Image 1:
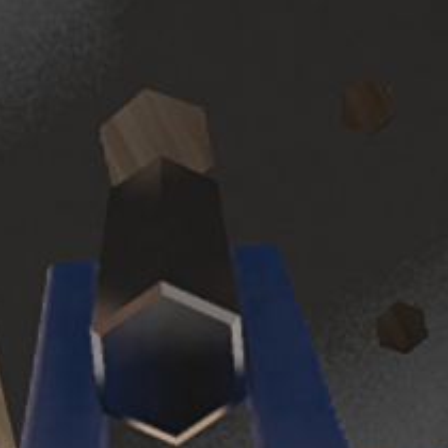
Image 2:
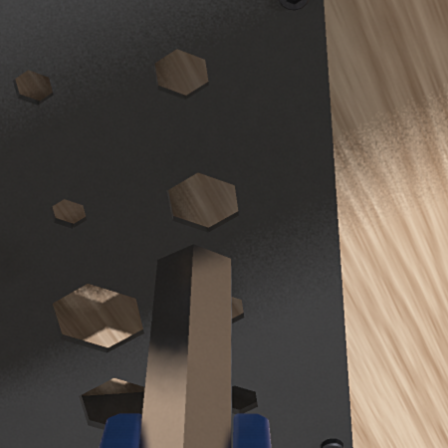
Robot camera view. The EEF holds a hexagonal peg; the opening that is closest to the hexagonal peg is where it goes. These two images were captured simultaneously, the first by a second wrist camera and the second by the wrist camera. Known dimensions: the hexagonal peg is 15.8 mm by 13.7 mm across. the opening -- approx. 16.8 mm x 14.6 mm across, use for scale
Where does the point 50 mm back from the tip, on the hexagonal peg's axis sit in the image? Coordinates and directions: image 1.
(168,319)

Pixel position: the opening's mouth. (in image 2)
(203,203)

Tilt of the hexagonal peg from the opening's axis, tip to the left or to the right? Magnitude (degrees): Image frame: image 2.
Left, 1°

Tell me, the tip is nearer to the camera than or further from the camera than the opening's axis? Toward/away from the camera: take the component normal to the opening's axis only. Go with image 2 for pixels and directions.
Nearer

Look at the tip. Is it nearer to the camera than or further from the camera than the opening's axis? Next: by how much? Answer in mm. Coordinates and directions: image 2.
Nearer, 3 mm

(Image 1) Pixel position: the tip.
(166,215)

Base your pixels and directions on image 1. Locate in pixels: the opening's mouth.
(157,147)

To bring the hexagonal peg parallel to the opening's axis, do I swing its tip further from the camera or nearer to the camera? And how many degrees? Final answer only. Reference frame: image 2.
Further, 3°

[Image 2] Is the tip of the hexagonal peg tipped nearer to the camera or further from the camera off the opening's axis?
Nearer

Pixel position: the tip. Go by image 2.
(195,270)

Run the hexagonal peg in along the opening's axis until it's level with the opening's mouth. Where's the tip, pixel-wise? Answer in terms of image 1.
(161,172)

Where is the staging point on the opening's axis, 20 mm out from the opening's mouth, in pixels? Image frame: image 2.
(198,270)

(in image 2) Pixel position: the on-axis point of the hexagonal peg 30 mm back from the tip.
(188,412)

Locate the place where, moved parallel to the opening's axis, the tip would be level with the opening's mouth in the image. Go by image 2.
(201,190)

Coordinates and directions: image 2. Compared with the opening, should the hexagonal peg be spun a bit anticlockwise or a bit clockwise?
anticlockwise

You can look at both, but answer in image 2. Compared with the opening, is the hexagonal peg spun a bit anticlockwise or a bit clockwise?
clockwise

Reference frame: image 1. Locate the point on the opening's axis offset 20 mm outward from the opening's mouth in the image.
(160,182)

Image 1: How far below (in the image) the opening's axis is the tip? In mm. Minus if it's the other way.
3

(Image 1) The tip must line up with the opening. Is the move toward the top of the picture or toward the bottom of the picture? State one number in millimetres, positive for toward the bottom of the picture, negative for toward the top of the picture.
-3
